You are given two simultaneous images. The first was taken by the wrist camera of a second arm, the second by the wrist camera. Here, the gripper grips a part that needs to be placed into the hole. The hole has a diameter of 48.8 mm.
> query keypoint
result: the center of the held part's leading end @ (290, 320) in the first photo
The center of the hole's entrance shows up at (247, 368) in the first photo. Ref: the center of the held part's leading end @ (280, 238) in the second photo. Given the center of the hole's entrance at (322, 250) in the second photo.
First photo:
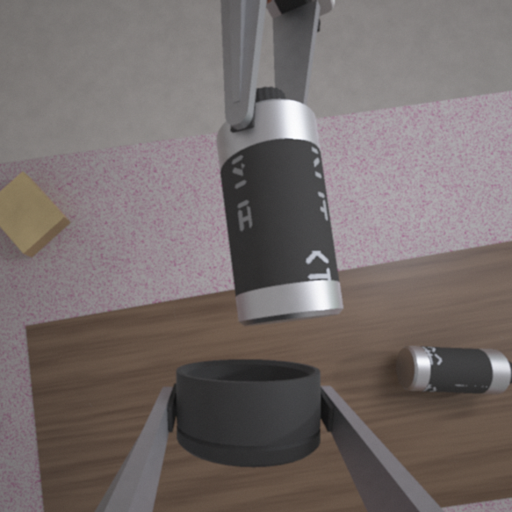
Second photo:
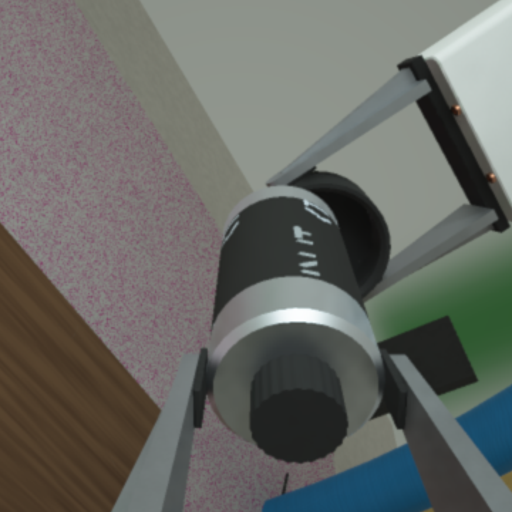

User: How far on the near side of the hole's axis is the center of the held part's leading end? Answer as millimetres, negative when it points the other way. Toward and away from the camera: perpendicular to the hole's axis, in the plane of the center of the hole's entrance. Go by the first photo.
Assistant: -12.4

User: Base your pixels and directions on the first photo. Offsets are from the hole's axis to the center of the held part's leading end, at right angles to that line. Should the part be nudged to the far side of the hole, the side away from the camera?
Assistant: No

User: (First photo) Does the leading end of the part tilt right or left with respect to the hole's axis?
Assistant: right

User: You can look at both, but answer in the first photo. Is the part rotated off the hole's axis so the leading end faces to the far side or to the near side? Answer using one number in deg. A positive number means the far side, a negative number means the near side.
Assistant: -3

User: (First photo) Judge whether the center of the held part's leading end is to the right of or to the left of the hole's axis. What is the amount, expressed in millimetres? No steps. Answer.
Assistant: right, 17.7 mm

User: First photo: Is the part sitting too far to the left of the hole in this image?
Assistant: No

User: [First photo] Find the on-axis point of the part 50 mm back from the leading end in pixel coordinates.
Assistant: (274, 206)

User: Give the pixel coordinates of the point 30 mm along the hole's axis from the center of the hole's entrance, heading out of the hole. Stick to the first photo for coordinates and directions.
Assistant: (246, 293)

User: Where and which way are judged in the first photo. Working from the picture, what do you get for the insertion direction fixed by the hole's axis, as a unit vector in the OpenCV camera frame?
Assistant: [0.01, 1.00, 0.01]

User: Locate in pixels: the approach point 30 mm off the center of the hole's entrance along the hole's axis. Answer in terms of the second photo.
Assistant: (332, 276)

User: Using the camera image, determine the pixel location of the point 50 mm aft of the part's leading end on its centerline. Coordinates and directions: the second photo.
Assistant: (287, 310)

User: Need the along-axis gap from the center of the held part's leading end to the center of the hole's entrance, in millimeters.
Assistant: 18.9 mm

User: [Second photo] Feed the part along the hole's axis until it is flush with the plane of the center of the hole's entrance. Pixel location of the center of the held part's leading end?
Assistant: (278, 224)

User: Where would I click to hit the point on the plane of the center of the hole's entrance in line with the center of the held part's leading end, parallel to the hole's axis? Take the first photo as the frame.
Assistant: (290, 364)

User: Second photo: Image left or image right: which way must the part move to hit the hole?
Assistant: Image right

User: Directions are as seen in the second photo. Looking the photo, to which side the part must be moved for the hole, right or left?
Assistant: Right
